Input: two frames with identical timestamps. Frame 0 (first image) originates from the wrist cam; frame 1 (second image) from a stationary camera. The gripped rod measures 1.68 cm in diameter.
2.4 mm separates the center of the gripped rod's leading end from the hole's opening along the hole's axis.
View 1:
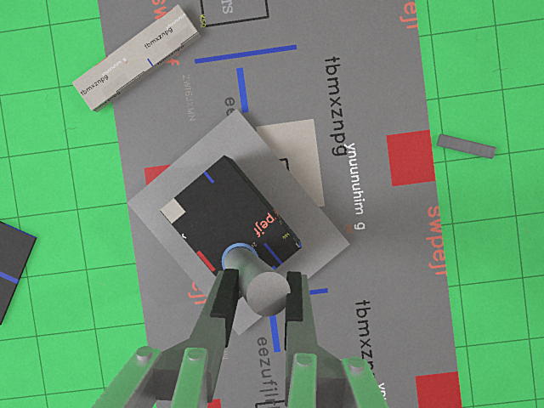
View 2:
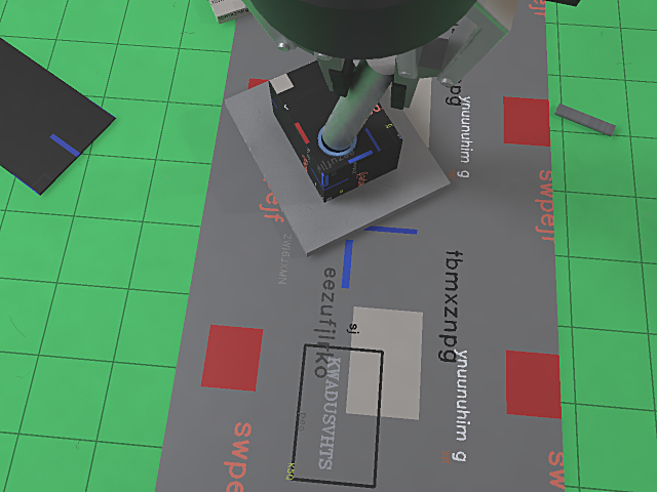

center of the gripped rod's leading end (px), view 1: [239, 262]
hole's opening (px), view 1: [240, 261]
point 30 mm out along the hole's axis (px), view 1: [232, 273]
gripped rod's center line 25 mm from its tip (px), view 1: [247, 270]
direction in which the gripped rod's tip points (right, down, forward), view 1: [-0.24, -0.02, 0.97]
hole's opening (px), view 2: [337, 138]
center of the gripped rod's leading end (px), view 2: [337, 135]
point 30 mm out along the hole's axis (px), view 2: [337, 107]
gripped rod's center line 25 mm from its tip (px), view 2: [351, 112]
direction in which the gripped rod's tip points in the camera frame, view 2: [-0.26, 0.30, 0.92]
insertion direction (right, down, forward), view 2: [0.01, 0.35, 0.94]
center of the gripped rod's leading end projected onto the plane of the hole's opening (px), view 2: [337, 138]
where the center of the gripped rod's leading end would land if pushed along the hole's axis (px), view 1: [240, 261]

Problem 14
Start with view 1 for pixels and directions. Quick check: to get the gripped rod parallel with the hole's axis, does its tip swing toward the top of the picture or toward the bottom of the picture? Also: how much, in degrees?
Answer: up, 1°

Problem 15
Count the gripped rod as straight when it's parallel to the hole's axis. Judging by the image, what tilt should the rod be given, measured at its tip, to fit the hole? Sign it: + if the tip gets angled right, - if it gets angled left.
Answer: 16°

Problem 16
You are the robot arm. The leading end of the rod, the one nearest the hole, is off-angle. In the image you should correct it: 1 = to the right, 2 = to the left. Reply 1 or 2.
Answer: 1

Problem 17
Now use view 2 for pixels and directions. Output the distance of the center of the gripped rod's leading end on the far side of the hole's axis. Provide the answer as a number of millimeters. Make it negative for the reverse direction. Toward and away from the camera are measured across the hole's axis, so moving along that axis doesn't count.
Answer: 0
